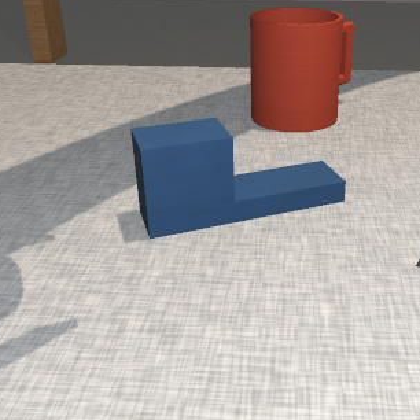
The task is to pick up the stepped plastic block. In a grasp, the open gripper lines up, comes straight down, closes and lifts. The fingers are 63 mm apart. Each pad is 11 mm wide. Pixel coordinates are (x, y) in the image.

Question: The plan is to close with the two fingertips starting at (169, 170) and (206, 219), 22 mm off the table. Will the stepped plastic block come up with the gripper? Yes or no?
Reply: Yes
